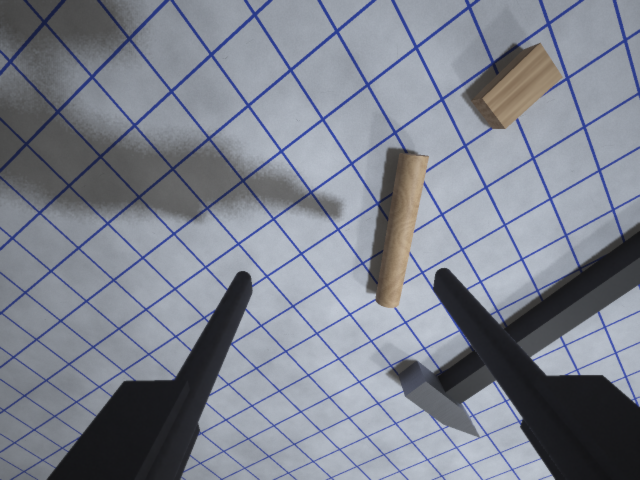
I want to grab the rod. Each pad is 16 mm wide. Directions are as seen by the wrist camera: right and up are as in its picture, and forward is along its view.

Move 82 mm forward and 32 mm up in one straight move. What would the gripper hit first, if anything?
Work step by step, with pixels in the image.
Path of the gripper's tip: [342, 282] to [335, 229]
Height above the table: 90 mm to 2 mm
After 70 mm, a finger hits the rod at [401, 243].
Answer: The rod
